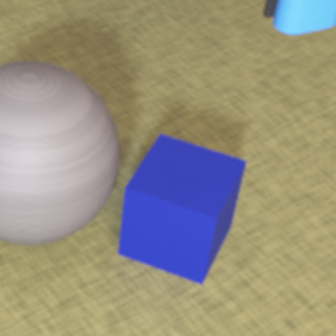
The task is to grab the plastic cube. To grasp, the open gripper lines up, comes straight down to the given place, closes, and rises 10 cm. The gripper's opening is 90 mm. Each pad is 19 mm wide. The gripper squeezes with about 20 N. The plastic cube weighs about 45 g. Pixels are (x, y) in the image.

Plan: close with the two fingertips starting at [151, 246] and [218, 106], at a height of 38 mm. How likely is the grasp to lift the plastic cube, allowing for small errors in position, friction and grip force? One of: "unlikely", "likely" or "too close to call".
too close to call
